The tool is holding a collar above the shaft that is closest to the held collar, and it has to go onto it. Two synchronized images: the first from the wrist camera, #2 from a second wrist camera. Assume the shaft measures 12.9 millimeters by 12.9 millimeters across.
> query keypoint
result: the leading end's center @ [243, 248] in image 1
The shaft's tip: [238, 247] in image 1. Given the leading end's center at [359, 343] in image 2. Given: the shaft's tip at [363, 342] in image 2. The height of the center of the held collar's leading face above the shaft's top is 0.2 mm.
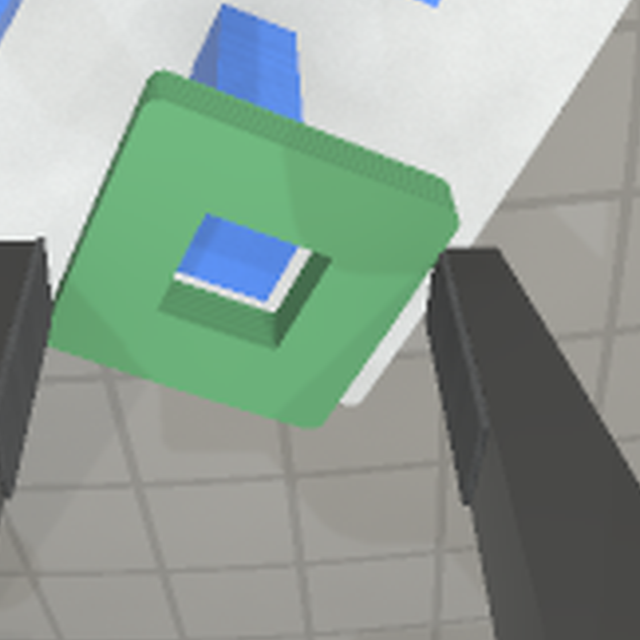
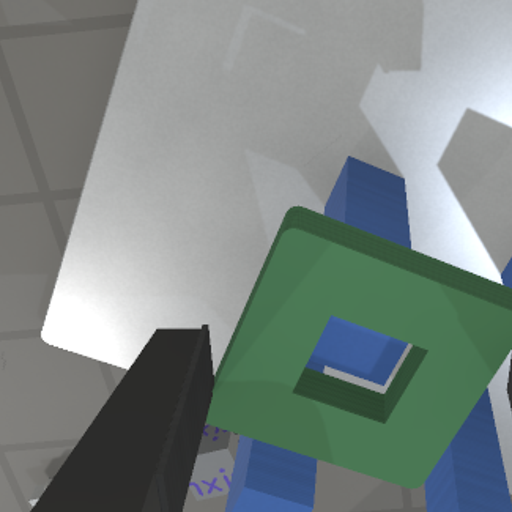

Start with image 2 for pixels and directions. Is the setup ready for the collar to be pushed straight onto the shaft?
Yes. It's lined up and straight, so push it straight on.

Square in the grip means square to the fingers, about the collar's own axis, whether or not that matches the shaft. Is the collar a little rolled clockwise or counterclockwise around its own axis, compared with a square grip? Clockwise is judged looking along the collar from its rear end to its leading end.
clockwise

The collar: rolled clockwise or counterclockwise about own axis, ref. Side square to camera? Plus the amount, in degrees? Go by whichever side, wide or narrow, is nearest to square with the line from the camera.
clockwise, 23 deg

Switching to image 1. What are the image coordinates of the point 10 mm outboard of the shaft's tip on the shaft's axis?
[237, 301]

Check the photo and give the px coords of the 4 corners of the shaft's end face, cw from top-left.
[209, 186], [311, 224], [266, 302], [168, 268]

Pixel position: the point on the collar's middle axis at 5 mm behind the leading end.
[242, 275]

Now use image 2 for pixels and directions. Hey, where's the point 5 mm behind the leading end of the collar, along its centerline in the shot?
[359, 363]

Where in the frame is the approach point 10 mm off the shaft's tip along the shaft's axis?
[362, 384]

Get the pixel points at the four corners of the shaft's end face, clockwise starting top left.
[340, 296], [419, 325], [383, 386], [308, 360]

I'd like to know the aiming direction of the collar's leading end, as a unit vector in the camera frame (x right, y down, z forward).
[-0.01, -0.49, 0.87]

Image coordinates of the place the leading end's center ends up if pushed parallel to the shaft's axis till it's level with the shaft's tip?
[359, 342]

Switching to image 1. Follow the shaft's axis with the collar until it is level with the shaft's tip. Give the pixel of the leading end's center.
[243, 247]
